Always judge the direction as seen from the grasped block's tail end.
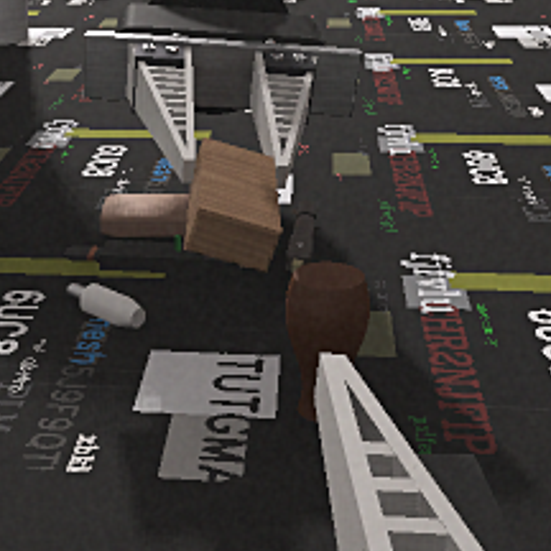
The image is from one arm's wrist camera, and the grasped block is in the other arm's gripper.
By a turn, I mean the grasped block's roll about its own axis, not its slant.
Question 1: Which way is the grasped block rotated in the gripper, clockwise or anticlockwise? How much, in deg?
anticlockwise, 12°
